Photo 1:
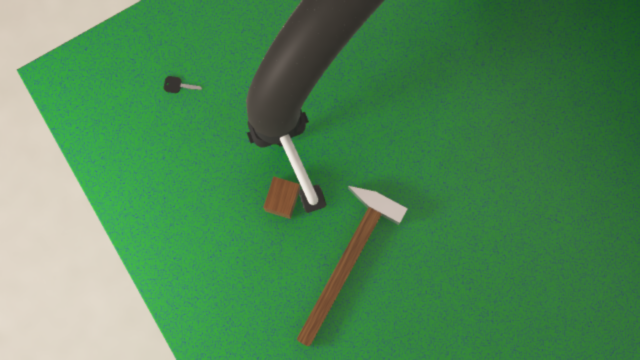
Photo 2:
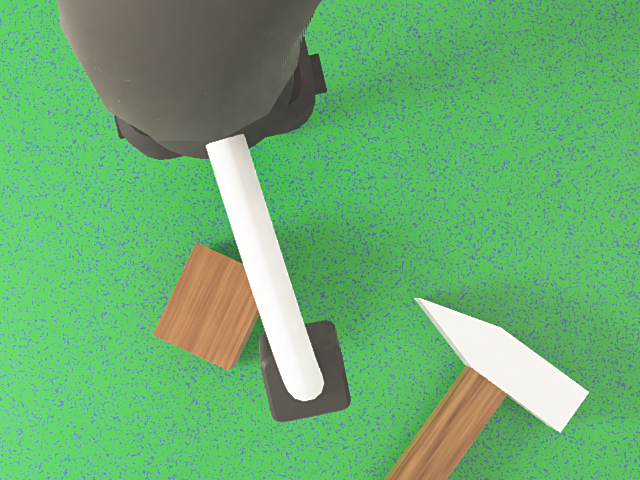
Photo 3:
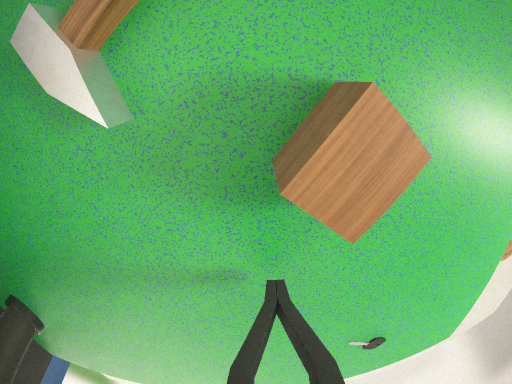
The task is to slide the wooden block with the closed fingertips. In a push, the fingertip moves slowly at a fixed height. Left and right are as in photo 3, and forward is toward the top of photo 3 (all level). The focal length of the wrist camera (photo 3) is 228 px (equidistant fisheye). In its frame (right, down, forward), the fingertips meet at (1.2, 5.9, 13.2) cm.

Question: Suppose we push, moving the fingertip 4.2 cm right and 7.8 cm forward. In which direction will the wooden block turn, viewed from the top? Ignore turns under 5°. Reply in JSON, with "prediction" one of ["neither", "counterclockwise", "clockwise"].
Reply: {"prediction": "counterclockwise"}

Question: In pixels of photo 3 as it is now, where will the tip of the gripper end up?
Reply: (370, 168)

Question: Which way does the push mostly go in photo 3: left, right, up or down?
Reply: up

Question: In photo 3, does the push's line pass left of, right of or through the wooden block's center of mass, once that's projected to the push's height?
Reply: Right of it
